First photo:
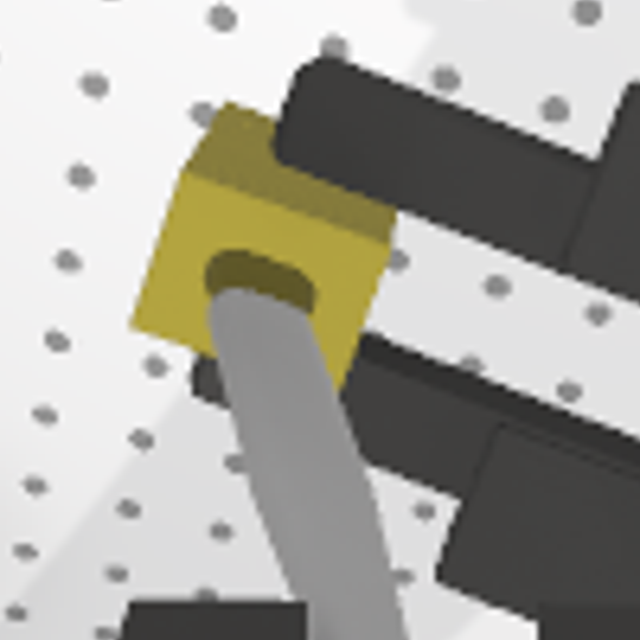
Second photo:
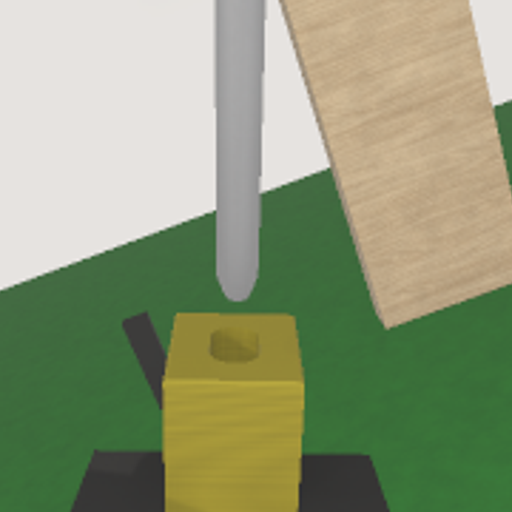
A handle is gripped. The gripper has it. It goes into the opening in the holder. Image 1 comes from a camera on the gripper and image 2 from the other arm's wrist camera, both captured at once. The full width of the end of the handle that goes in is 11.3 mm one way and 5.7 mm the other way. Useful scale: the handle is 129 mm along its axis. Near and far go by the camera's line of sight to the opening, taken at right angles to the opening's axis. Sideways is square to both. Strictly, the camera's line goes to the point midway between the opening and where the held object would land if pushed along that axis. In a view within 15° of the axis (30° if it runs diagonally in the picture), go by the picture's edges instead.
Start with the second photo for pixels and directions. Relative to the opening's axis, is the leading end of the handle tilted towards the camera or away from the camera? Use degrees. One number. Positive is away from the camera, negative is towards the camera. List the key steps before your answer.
If it were straight, the handle would be seen about 70° from end-on
It's seen about 57° from end-on
Its tail end leans 70 - 57 = 13° towards the camera, so its leading end points away from the camera
=> 13
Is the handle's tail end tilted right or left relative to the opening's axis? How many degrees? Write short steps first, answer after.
Leading end at (237, 288)
30 mm back along its center line: (240, 84)
If it were straight, that would be at (242, 72)
The difference has a component of 2.0 px left
At about 7.86 px/mm, that's 2.0 / 7.86 = 0.3 mm
Its tail end leans asin(0.3 / 30) = 1° that way, so its leading end points right
=> Left, 1 deg
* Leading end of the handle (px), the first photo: (255, 308)
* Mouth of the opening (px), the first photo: (259, 288)
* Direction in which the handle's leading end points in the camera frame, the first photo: [-0.23, -0.38, 0.89]
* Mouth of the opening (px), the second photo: (234, 344)
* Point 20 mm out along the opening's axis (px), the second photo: (237, 214)
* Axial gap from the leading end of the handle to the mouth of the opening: 9.0 mm
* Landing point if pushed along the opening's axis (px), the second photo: (236, 345)
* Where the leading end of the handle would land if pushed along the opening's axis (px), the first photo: (262, 286)
